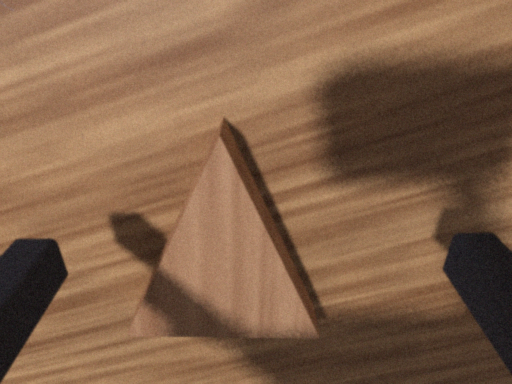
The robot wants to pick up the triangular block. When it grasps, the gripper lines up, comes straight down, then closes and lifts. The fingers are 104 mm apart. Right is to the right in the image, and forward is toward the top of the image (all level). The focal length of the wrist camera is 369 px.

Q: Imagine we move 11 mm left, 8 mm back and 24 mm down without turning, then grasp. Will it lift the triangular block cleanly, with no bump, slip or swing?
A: Yes

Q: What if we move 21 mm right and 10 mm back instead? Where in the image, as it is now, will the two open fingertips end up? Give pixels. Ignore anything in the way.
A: (147, 282) and (508, 278)
